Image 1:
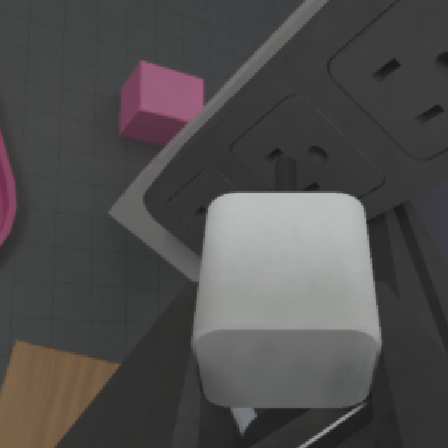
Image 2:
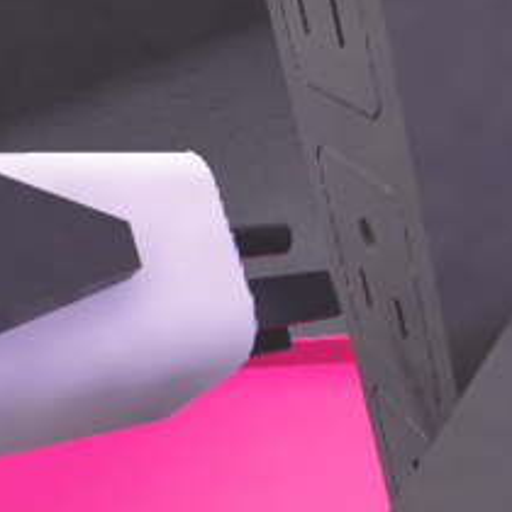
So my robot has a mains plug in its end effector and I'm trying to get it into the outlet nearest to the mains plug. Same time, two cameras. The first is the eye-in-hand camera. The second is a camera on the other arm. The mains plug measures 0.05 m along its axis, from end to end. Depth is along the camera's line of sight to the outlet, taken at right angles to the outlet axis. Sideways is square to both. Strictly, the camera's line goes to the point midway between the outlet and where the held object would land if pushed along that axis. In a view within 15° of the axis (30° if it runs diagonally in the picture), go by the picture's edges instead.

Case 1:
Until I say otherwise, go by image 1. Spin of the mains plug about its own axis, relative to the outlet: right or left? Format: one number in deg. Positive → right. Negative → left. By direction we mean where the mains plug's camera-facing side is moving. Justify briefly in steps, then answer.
Across its tip, its midline runs from (255, 183) to (316, 183)
Matched to the outlet, that would run from (261, 168) to (309, 197)
So it's rolled about 38° left
So: -38

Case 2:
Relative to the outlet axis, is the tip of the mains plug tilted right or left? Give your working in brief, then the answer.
Tip at (285, 183)
50 mm back along its center line: (286, 369)
If it were straight, that would be at (174, 360)
The difference has a component of 97.0 px right
At about 5.5 px/mm, that's 97.0 / 5.5 = 17.6 mm
Its back end leans asin(17.6 / 50) = 21° that way, so its tip points left
So: left

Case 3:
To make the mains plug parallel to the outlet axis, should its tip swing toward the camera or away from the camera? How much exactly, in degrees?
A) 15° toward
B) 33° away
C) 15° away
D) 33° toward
A

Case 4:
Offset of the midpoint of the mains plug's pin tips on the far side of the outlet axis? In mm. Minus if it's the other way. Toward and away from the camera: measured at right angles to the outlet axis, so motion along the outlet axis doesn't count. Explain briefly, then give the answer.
Image 1: tip at (285, 183), outlet at (303, 164)
Image 2: tip at (297, 276), outlet at (376, 272)
Let g be the gap along the axis, d the offset away from image 1's camera, and s the offset to the right in image 1
s ≈ -1.3 mm
In image 1 it looks 5.7 mm out along the axis: 0.75 g + 0.66 d = 5.7
In image 2 it looks -3.2 mm across the axis (down is positive): 0.98 d + 0.18 s = -3.2
Solving: g = 10.3 mm, d = -3.0 mm
So: -3.0
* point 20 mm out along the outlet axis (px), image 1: (268, 221)
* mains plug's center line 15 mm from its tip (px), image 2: (195, 288)
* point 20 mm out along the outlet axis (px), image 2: (236, 323)
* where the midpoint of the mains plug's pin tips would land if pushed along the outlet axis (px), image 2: (366, 252)
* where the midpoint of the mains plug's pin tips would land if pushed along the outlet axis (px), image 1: (303, 155)
